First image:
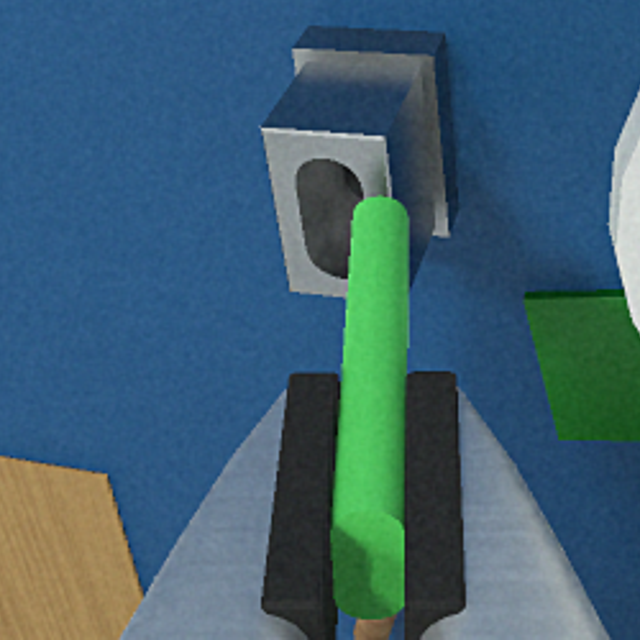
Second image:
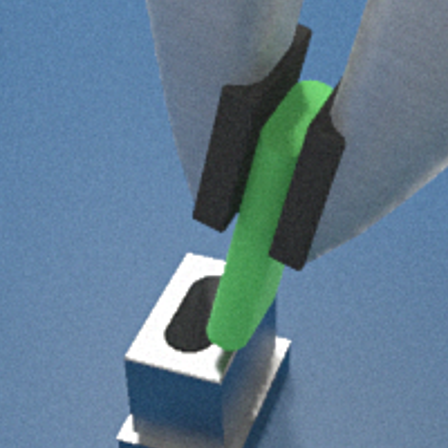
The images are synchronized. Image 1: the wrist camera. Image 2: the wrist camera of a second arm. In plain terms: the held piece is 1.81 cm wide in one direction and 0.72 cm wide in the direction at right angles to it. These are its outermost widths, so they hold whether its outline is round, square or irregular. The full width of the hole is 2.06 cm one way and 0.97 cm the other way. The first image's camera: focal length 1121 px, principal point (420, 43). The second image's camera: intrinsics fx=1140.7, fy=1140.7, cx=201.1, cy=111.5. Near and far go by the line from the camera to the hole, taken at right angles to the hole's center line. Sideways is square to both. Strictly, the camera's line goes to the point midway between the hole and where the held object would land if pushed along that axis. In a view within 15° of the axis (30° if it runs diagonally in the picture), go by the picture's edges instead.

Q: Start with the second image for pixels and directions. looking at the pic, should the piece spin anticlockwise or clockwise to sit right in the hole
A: anticlockwise
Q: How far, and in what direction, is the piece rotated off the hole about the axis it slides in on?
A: 5.2 degrees clockwise
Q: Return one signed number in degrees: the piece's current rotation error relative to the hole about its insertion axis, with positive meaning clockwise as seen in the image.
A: 5.2
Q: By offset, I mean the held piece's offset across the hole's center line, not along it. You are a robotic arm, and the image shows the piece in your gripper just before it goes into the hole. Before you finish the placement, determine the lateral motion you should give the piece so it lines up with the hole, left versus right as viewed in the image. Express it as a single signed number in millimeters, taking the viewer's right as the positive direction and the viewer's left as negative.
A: -6.8 mm
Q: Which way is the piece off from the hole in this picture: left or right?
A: right
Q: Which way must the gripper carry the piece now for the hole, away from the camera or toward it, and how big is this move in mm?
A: Away from the camera, 4.0 mm.
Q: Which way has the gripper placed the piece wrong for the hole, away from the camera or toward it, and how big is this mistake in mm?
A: Toward the camera, 4.0 mm.
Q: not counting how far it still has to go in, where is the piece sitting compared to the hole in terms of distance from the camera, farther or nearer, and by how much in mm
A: nearer, 4.0 mm
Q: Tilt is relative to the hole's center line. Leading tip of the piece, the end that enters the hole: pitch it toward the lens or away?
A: Toward the lens
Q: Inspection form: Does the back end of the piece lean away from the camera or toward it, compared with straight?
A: The back end leans 9.5° toward the camera.
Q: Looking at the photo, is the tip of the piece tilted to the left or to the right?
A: To the left.
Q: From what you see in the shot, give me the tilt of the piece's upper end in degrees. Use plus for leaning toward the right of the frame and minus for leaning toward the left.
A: 11.8°
